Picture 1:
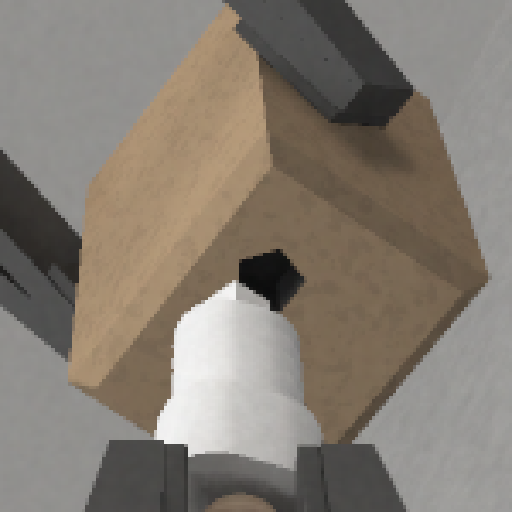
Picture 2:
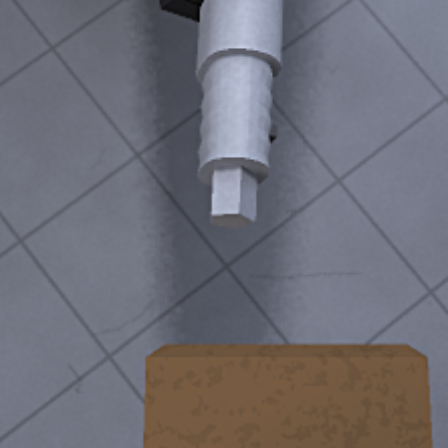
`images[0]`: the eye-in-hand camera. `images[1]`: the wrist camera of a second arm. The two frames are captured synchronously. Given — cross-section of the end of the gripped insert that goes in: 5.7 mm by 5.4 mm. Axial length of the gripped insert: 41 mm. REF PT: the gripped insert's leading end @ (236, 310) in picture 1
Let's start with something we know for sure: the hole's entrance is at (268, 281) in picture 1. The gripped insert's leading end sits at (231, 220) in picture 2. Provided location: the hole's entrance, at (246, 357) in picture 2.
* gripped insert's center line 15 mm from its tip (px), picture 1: (238, 403)
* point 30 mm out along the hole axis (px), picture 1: (285, 448)
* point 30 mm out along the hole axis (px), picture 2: (246, 132)
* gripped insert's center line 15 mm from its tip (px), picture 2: (236, 109)
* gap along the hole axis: 15.7 mm
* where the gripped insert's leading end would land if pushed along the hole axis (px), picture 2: (230, 346)
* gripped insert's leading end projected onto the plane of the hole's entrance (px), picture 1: (231, 233)

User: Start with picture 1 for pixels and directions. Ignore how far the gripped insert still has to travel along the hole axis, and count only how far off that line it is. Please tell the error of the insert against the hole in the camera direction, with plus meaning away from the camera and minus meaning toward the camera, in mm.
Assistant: -5.2 mm

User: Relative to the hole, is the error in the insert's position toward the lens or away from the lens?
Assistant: Toward the lens

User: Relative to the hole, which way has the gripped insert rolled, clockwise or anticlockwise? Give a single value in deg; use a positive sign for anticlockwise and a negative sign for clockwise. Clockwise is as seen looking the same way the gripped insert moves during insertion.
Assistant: 19

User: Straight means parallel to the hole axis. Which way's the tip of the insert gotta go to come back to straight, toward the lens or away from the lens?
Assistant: Away
